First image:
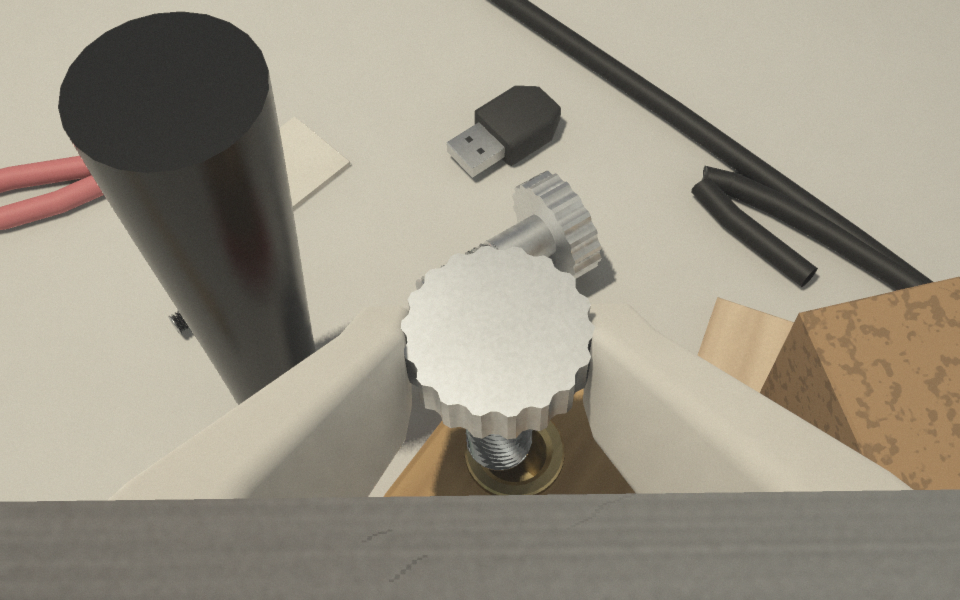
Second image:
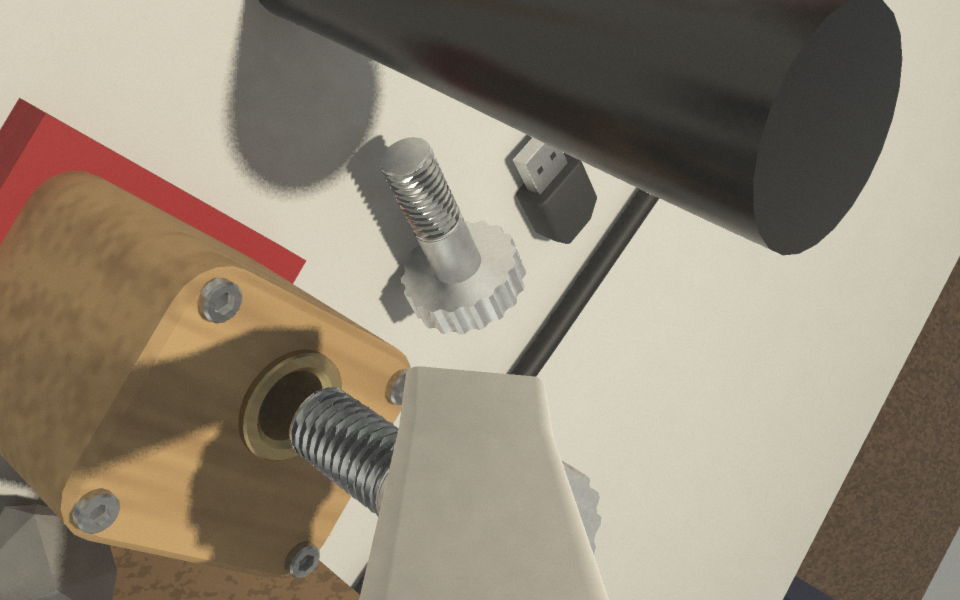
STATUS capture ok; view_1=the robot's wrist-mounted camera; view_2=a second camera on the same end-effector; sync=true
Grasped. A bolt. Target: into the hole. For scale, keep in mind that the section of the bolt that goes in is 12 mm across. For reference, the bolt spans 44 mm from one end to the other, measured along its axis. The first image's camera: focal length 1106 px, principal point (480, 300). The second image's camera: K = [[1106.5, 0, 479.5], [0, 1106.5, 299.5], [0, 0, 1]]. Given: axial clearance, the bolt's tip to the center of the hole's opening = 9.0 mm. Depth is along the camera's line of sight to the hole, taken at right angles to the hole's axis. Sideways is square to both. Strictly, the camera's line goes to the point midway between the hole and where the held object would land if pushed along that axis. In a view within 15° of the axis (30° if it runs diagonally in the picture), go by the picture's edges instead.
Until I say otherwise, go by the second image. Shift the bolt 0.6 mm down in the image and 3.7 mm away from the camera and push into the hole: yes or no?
Yes. It's already straight, so go ahead.
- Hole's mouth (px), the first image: (514, 449)
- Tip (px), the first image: (499, 441)
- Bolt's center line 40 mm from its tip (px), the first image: (498, 340)
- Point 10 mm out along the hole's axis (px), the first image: (515, 428)
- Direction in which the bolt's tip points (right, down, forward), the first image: [0.02, 0.49, 0.87]
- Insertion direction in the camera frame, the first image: [0.01, 0.50, 0.87]
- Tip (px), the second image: (319, 421)
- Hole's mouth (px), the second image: (295, 408)
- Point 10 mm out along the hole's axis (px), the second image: (333, 436)
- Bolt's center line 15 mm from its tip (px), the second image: (381, 466)
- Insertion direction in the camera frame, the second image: [-0.69, -0.37, 0.62]
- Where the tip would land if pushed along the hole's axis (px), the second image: (285, 395)
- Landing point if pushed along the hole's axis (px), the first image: (498, 460)
